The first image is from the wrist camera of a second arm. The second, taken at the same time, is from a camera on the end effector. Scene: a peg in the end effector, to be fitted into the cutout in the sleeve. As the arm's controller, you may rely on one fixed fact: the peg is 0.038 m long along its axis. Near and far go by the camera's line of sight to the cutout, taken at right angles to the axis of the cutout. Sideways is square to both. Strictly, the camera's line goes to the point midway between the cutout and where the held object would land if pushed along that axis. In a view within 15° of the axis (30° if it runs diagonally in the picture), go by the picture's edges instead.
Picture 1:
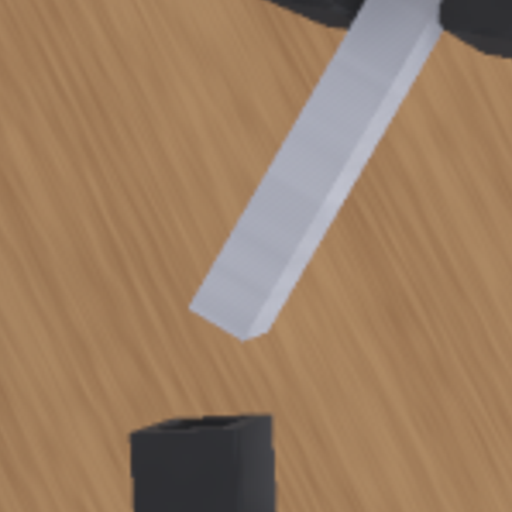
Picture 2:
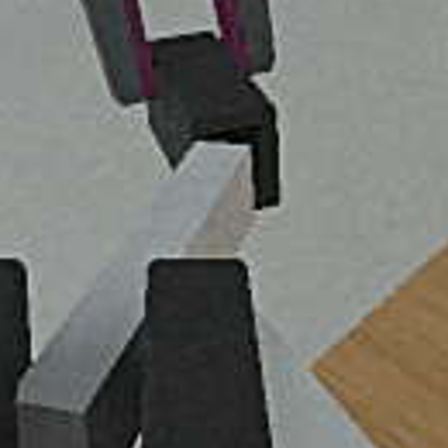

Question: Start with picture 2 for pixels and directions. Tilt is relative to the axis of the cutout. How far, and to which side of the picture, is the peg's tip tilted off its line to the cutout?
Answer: 29° to the right

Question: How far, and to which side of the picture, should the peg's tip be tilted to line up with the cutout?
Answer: 29° to the left

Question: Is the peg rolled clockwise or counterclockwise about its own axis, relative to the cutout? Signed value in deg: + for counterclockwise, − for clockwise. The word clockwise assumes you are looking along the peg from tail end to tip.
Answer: 1

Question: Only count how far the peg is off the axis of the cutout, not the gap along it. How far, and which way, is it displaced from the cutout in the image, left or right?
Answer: 2 mm left

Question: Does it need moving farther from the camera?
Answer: Yes.

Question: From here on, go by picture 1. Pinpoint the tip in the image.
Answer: [228, 320]

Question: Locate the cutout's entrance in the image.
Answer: [203, 423]

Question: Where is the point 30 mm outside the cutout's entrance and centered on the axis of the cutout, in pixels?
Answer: [186, 88]

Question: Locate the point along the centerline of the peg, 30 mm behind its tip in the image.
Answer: [403, 20]

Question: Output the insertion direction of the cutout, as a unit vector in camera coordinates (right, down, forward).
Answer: [0.05, 1.00, 0.00]

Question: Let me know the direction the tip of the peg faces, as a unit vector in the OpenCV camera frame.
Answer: [-0.51, 0.86, 0.07]

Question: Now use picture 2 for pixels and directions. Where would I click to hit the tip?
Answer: [225, 181]

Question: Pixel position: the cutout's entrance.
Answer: [236, 164]

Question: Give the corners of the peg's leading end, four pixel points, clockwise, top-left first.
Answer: [196, 141], [250, 145], [254, 221], [202, 215]

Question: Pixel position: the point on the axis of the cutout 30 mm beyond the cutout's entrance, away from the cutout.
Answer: [348, 336]

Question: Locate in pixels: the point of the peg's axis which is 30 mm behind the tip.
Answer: [102, 377]

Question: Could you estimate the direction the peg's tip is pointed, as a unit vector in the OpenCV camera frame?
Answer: [0.34, -0.37, 0.86]

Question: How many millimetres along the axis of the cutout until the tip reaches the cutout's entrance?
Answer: 9 mm

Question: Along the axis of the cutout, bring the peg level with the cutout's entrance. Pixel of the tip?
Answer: [200, 140]

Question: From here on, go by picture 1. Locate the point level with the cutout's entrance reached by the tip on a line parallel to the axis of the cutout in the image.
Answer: [234, 425]

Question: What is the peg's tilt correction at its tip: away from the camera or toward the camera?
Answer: The tip needs 13° toward the camera.
